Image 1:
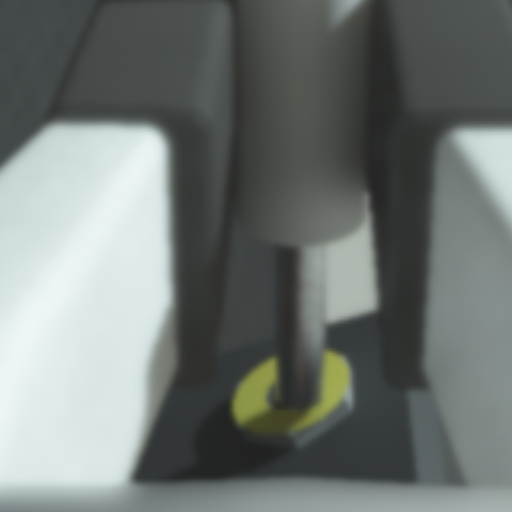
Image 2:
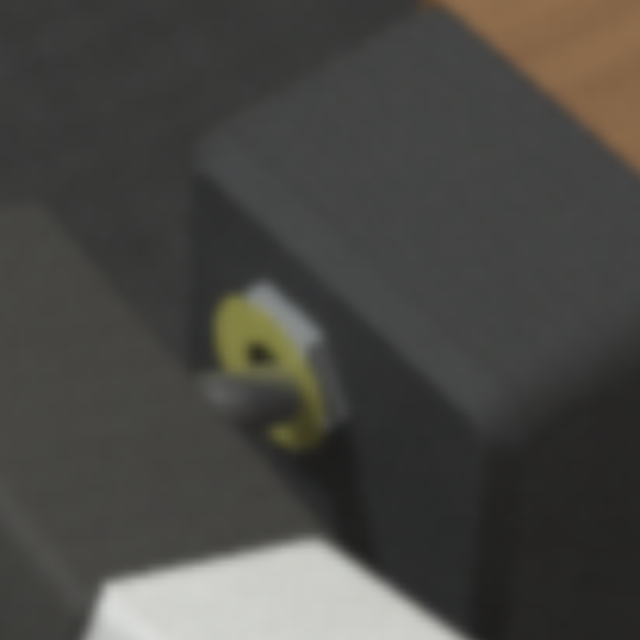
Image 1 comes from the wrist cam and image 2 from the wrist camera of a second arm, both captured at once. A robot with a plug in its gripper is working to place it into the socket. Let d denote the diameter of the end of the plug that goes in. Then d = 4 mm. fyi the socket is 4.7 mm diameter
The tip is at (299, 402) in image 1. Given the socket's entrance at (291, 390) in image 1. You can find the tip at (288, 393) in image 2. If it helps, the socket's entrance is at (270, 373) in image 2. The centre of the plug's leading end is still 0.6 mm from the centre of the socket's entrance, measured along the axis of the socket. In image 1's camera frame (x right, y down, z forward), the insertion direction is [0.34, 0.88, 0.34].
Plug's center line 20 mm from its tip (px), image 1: (302, 191)
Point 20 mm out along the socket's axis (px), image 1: (203, 208)
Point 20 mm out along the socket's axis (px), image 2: (12, 526)
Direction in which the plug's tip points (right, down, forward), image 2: [0.79, -0.12, 0.60]
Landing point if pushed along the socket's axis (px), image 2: (296, 388)
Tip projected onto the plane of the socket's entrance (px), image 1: (302, 407)
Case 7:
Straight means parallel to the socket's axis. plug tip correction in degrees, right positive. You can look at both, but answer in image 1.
21
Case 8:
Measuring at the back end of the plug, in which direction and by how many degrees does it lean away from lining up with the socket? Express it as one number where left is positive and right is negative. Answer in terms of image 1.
-21°
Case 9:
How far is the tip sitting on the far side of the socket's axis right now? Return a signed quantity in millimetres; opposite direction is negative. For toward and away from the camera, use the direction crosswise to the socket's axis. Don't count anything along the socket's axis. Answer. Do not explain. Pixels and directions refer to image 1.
-2.7
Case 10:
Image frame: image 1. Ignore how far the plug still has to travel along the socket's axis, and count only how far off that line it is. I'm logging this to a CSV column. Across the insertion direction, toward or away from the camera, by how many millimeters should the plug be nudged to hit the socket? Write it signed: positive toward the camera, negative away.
-2.7
